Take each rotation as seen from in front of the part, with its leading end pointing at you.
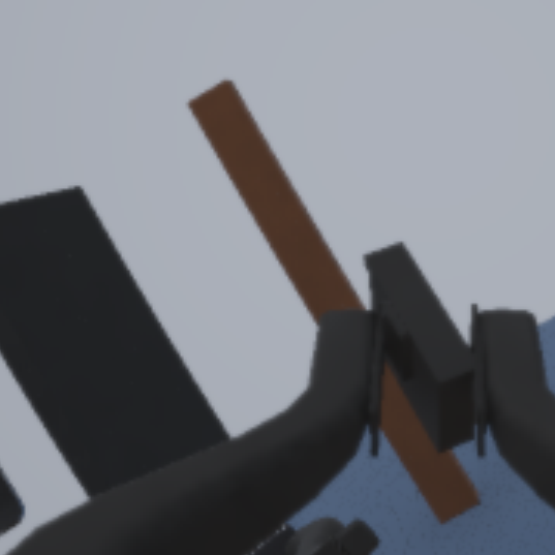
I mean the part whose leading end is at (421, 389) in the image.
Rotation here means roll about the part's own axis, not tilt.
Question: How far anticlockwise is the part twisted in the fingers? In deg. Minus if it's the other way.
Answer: -26

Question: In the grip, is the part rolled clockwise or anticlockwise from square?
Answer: clockwise
